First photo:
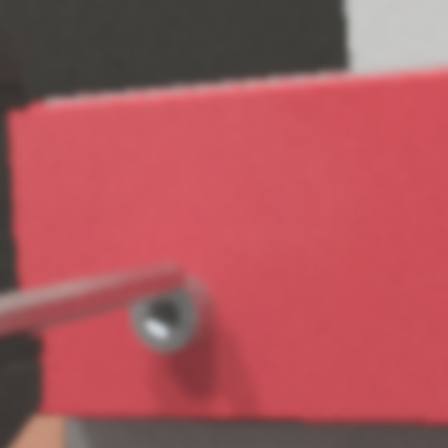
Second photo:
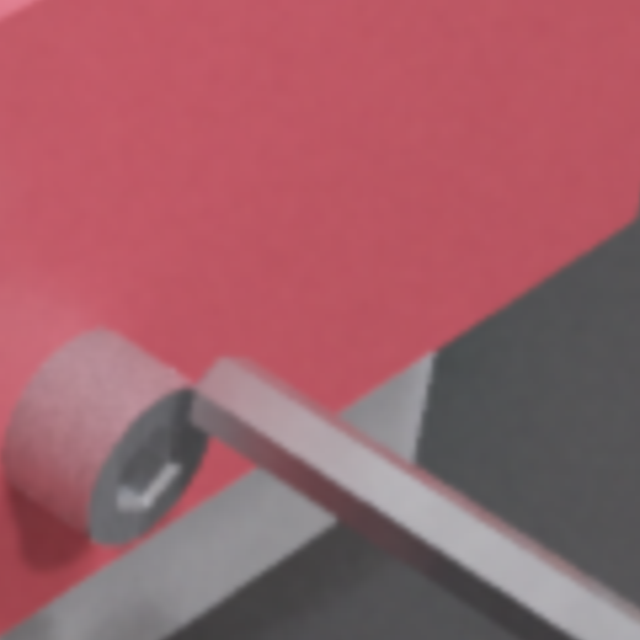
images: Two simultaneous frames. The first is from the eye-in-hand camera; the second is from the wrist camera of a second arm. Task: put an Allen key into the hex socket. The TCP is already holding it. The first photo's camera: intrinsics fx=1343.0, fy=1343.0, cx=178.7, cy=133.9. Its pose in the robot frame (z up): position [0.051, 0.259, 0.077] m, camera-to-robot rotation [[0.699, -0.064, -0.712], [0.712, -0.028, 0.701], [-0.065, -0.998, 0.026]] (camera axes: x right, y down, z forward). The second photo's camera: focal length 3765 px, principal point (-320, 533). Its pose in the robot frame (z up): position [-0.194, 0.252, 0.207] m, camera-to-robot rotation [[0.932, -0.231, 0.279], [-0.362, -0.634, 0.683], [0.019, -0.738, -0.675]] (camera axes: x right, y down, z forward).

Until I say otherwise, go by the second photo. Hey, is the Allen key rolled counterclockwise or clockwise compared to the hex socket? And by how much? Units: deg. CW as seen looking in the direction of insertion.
Hard to tell from this view: somewhere between 23° clockwise and 6° counterclockwise. A closer look or another angle would help.
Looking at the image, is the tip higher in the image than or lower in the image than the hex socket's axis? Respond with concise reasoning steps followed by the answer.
Tip at (213, 386), hex socket at (151, 467)
Gap along the axis ≈ 1.5 mm
Pushed straight in, it lands at (194, 374)
Its miss has a component of 101.7 px up in the image
Scale that way ≈ 16.43 px/mm
Offset = 101.7 / 16.43 = 6.2 mm
Answer: higher
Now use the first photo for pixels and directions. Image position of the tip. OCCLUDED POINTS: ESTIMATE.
(173, 277)
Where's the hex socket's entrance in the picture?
(162, 314)
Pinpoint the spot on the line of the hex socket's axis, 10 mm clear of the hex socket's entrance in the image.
(134, 322)
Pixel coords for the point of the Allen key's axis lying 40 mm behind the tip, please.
(41, 308)
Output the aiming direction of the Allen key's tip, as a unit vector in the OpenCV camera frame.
[0.41, 0.00, 0.91]
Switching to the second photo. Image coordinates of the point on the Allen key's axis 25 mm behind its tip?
(542, 600)
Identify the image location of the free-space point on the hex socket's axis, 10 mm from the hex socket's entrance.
(274, 550)
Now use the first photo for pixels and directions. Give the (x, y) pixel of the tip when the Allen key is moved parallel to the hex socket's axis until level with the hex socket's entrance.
(177, 276)
